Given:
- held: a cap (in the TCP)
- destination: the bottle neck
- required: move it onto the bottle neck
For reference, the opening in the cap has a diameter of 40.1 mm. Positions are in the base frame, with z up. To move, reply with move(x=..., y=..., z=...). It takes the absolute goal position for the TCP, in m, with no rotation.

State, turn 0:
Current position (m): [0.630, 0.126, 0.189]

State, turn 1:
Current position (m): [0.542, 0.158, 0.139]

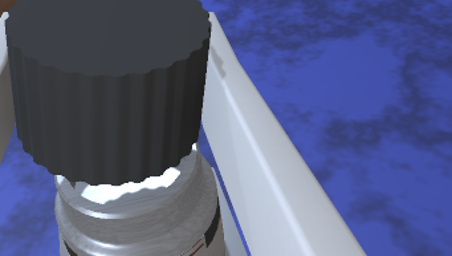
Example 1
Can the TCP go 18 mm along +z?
move(x=0.542, y=0.158, z=0.157)
